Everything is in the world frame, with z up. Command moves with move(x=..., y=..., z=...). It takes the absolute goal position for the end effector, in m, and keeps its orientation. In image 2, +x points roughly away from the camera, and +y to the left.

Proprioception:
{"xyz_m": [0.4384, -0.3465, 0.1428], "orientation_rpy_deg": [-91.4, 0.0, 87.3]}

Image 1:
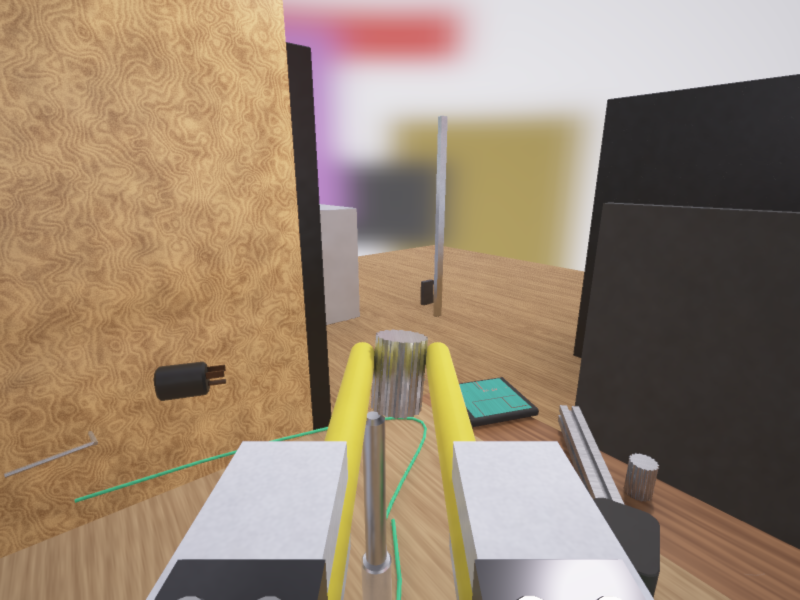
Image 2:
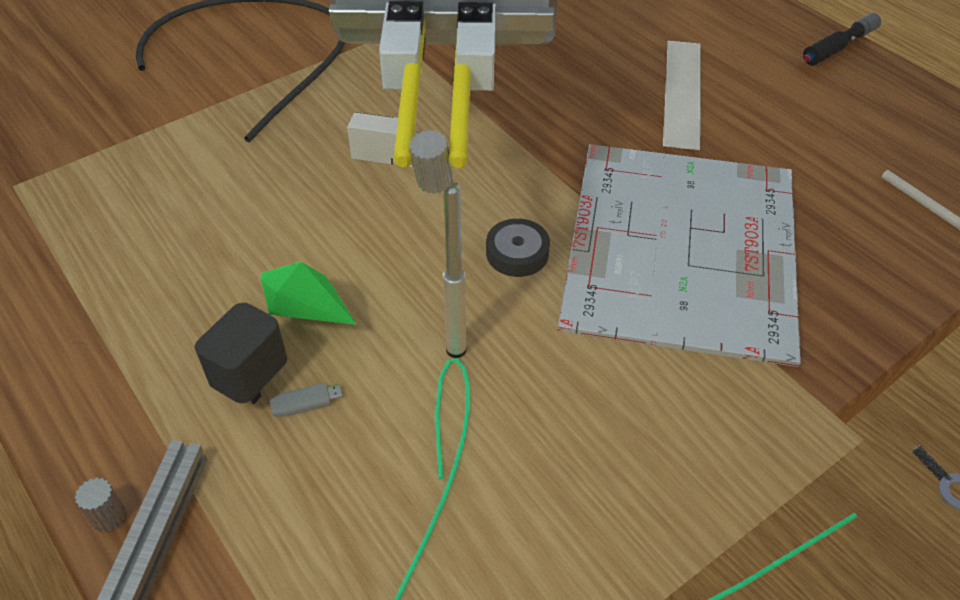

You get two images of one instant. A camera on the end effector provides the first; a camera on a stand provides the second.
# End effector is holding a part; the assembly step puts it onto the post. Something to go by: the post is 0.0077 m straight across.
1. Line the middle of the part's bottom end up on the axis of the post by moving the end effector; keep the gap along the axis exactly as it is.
move(x=0.4379, y=-0.3538, z=0.1428)
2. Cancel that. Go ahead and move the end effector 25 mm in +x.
move(x=0.4634, y=-0.3465, z=0.1428)
